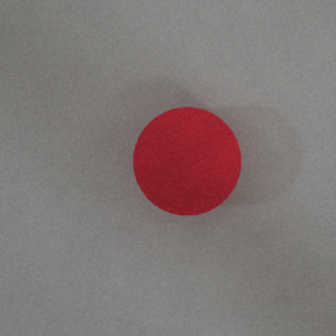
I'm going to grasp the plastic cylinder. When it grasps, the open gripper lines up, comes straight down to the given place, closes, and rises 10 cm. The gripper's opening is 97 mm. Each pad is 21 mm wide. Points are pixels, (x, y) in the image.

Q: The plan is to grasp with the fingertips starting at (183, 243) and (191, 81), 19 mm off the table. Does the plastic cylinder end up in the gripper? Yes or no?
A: Yes
